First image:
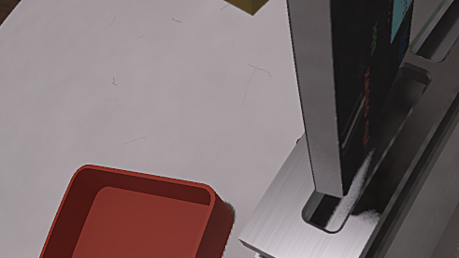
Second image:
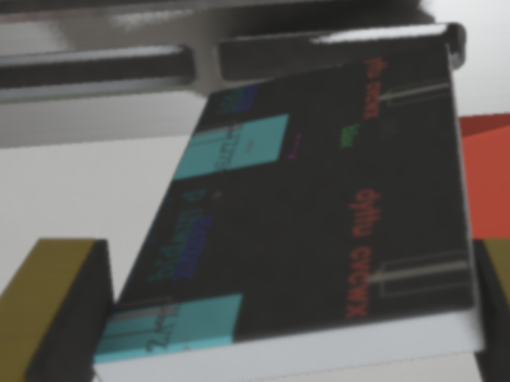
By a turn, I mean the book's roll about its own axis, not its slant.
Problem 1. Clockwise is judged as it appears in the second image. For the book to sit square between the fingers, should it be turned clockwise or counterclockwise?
clockwise

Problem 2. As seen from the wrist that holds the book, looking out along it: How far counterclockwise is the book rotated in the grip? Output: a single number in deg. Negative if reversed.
15

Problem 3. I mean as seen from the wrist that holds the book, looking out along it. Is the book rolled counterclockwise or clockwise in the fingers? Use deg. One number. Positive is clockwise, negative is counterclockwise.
-15

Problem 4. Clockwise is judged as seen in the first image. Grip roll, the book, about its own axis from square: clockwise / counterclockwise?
counterclockwise
